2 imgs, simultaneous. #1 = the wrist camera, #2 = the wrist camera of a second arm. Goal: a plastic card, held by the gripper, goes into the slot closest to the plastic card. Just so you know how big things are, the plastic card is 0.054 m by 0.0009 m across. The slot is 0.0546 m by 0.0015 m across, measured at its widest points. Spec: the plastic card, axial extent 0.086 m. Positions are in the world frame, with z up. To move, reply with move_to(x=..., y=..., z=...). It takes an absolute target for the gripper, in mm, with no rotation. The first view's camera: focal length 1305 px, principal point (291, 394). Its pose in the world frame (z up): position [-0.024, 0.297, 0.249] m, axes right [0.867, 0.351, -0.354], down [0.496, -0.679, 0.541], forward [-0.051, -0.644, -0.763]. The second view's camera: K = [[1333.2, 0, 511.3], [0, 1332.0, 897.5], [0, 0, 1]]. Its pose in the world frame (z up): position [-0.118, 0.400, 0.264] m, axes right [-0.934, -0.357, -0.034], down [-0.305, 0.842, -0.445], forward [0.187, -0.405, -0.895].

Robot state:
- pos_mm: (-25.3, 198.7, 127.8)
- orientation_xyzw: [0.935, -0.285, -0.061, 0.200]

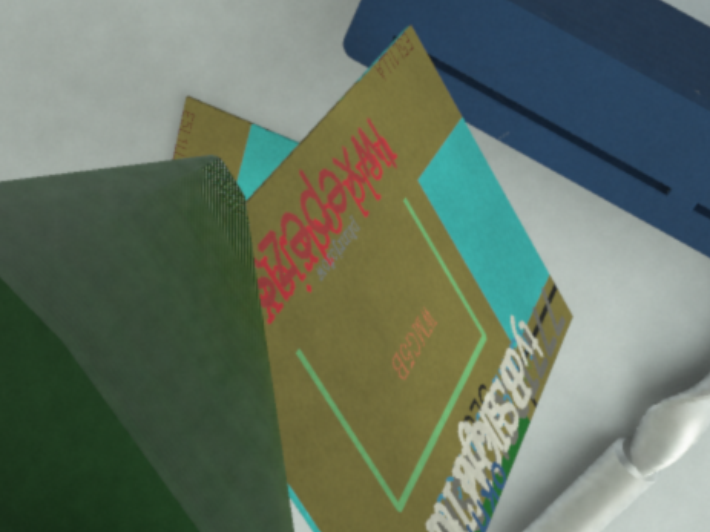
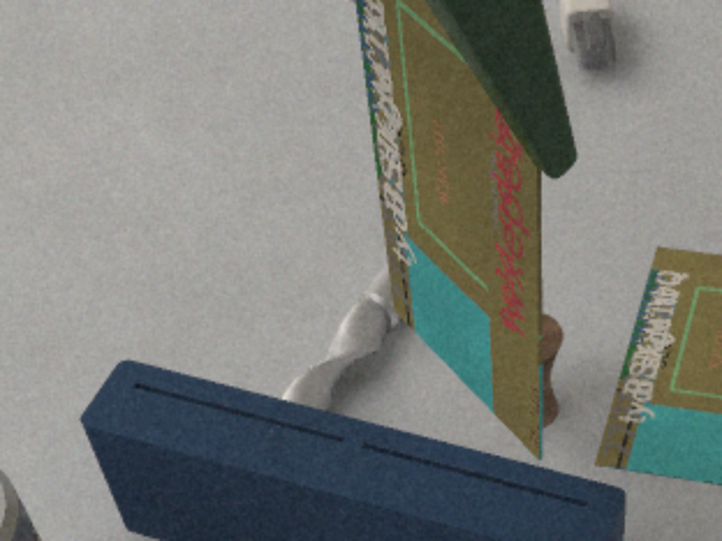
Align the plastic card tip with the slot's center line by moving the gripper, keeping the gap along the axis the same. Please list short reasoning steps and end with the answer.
Now at (-25.3, 198.7, 127.8)
Move by (0.0, -0.3, 0.0)
x: -25.3 + 0.0 = -25.3
y: 198.7 - 0.3 = 198.4
z: 127.8 + 0.0 = 127.8
Answer: move_to(x=-25.3, y=198.4, z=127.8)
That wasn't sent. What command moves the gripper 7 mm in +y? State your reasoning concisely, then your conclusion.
Now at (-25.3, 198.7, 127.8)
Move by (0.0, 7.0, 0.0)
x: -25.3 + 0.0 = -25.3
y: 198.7 + 7.0 = 205.7
z: 127.8 + 0.0 = 127.8
Answer: move_to(x=-25.3, y=205.7, z=127.8)
